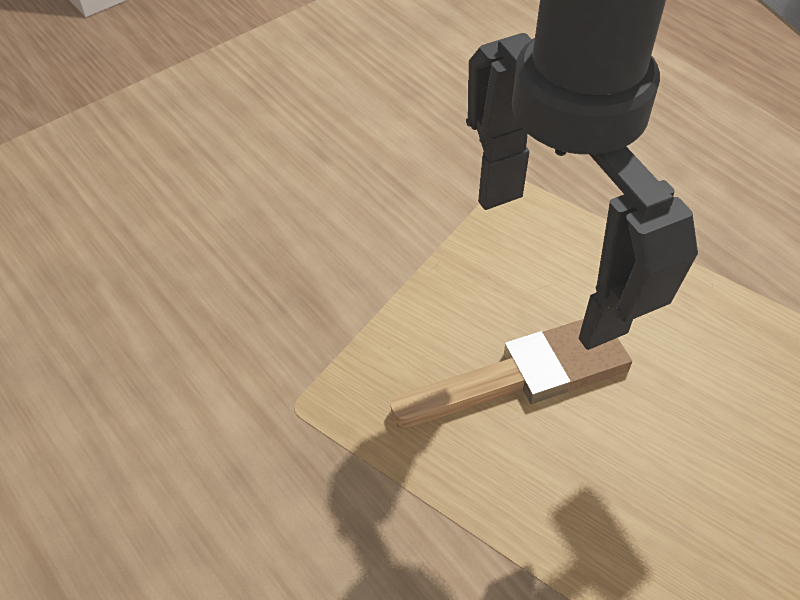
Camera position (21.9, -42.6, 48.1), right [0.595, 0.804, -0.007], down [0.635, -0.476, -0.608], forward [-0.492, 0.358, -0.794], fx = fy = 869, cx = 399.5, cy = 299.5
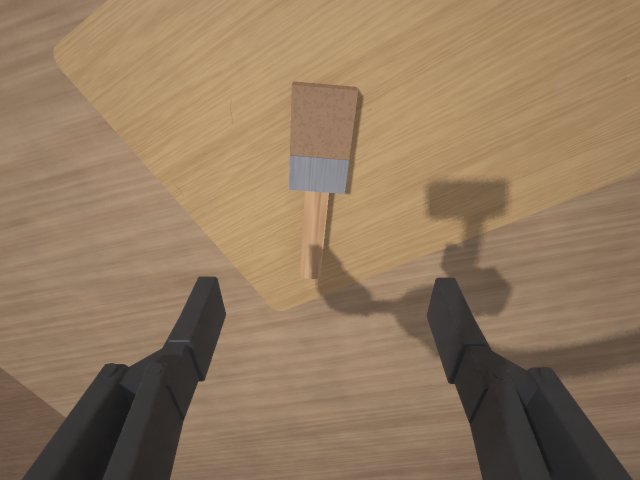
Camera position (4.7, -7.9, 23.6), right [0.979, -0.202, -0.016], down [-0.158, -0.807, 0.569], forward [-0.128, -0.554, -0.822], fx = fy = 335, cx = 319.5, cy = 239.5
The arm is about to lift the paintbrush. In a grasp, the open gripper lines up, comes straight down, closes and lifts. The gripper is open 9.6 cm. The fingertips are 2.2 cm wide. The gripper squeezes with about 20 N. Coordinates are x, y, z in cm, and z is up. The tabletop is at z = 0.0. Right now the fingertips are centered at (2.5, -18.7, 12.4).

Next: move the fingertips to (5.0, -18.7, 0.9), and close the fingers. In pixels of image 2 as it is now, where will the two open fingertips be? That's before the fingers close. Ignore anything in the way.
(293, 182) and (424, 182)

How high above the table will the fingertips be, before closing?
0.9 cm

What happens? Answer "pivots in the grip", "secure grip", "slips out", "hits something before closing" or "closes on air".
hits something before closing
